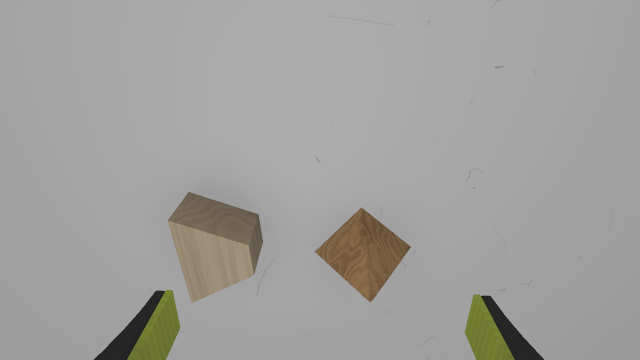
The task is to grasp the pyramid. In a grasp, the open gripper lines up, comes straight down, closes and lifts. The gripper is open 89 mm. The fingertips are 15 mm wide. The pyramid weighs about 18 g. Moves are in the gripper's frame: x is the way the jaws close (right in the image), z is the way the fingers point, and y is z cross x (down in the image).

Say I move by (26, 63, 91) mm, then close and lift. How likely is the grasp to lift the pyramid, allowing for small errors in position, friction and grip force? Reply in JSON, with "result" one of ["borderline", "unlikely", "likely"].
{"result": "borderline"}

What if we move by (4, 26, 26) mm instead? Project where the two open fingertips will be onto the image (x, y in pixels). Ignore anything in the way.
(221, 310) and (444, 314)

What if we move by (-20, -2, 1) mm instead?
(113, 301) and (403, 306)

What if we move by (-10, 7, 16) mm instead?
(168, 289) and (420, 293)

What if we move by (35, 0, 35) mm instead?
(298, 243) and (527, 246)

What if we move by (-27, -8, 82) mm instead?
(179, 173) and (358, 175)
